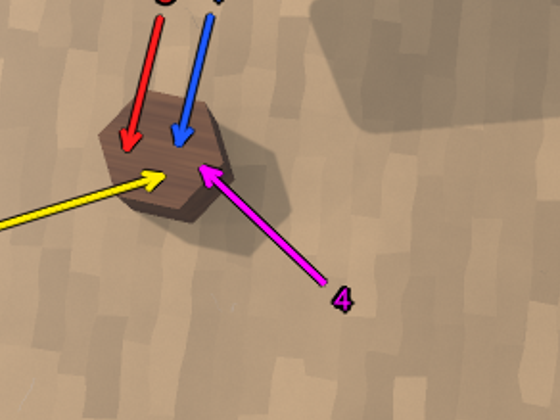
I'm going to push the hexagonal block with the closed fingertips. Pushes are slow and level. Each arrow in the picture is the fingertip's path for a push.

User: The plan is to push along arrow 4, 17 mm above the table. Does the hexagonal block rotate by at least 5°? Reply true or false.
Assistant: true
